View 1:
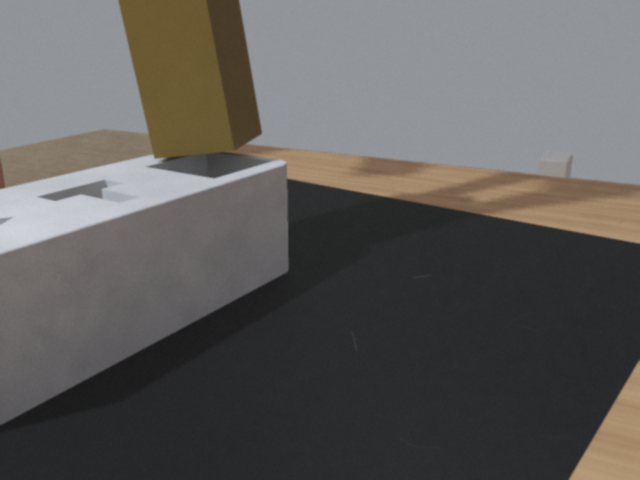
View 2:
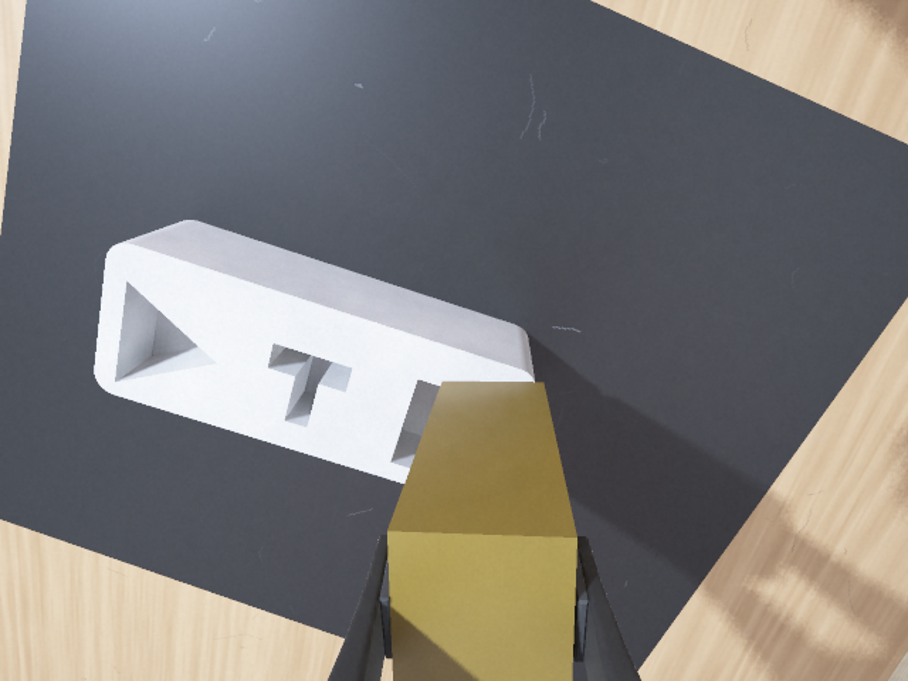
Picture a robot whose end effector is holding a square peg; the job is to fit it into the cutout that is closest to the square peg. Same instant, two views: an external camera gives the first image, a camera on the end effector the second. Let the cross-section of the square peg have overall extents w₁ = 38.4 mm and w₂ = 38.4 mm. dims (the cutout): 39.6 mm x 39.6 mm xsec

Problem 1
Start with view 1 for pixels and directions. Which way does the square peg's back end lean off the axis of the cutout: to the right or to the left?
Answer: Left
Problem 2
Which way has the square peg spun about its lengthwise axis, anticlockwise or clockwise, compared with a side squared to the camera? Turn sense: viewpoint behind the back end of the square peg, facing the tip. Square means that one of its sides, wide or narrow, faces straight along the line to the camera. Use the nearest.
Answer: Clockwise
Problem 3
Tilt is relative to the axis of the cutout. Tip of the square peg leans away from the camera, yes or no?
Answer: No
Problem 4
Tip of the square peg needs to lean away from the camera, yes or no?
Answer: Yes
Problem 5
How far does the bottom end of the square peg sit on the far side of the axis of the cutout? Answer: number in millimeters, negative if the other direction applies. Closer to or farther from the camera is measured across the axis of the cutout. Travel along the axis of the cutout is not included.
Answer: 18
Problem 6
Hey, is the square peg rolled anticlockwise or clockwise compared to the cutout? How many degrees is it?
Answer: 19° anticlockwise
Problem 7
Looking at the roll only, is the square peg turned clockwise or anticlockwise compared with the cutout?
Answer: Anticlockwise
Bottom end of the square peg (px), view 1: [210, 145]
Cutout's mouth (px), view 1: [210, 164]
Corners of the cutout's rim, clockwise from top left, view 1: [144, 166], [206, 151], [272, 161], [214, 178]
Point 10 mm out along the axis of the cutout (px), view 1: [208, 141]
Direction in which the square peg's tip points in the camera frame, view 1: [0.14, 0.93, 0.33]
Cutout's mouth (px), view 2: [451, 436]
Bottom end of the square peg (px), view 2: [492, 429]
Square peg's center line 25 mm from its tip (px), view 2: [490, 455]
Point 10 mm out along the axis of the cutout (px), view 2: [449, 450]
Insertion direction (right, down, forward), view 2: [0.06, -0.36, 0.93]
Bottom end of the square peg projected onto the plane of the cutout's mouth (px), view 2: [492, 423]
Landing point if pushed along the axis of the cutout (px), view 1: [211, 155]
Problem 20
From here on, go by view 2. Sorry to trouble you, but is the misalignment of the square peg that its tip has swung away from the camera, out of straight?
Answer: Yes
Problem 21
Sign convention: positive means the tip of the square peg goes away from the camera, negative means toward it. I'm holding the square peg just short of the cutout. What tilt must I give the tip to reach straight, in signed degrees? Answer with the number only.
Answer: -8
